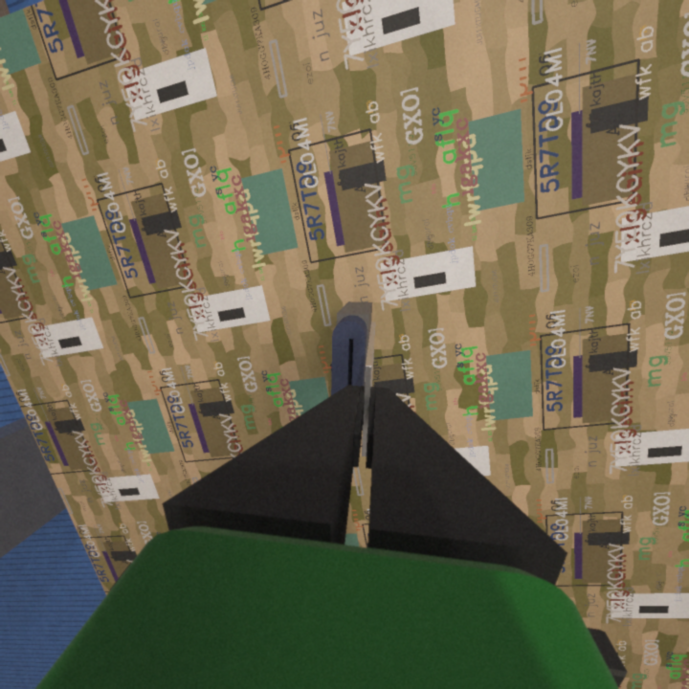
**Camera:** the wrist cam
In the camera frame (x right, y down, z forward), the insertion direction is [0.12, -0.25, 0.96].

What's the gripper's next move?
Tilt the gripped plate's tail end 5° toward the viewer, pivoting on its leading end. Move the gripped plate 12.0 mm to the left and 21.5 mm away from the viewer. Then push it straight in.
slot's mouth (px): (350, 368)
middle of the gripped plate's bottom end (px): (371, 356)
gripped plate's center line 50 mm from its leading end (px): (367, 397)
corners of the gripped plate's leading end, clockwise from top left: (371, 321), (375, 321), (372, 387), (368, 387)
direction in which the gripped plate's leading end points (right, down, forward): [0.12, -0.34, 0.93]
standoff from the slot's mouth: 29.1 mm
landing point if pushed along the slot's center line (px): (373, 344)
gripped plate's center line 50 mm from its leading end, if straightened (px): (368, 387)
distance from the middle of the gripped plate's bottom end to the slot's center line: 24.6 mm
